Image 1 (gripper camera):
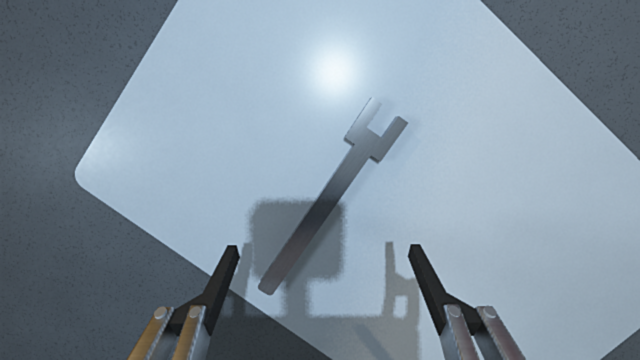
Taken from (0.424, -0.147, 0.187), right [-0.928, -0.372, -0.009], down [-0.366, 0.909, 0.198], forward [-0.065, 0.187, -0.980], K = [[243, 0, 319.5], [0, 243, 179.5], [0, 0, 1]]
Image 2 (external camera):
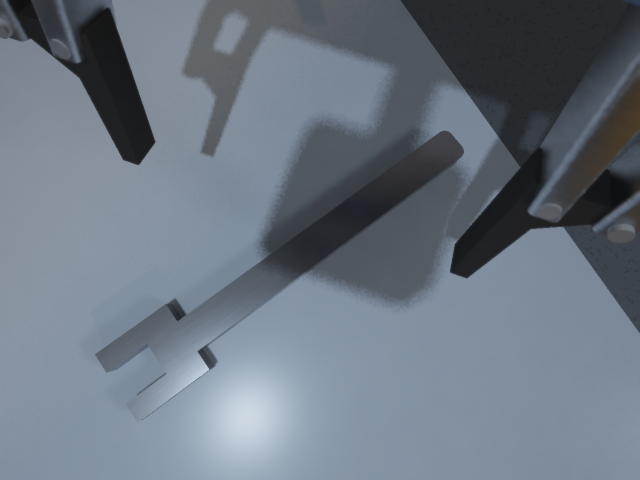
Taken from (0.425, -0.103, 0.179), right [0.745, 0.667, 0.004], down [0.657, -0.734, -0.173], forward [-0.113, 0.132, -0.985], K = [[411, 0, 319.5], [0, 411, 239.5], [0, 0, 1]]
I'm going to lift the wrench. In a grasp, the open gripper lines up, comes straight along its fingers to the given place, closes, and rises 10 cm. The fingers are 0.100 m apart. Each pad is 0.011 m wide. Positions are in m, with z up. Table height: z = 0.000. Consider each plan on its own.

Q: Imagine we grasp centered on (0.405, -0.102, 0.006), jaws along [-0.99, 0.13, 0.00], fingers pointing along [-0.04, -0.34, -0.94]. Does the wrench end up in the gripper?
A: Yes

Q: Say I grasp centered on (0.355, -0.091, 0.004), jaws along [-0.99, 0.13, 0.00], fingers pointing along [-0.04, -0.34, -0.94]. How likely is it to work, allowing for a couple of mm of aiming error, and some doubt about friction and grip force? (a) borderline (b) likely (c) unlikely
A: c

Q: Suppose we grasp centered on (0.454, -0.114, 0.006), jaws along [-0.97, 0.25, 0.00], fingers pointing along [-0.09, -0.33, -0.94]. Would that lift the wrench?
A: No

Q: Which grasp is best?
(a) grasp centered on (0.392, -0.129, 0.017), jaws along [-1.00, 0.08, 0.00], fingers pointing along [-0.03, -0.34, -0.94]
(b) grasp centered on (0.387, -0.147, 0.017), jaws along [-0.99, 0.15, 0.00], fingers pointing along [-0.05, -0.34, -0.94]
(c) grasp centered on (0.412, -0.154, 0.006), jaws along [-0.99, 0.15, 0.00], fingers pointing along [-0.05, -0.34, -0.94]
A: (c)

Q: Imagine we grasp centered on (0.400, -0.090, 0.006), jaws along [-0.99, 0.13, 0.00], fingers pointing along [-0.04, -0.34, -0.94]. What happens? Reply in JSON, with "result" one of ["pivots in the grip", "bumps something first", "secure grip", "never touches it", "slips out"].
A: {"result": "secure grip"}
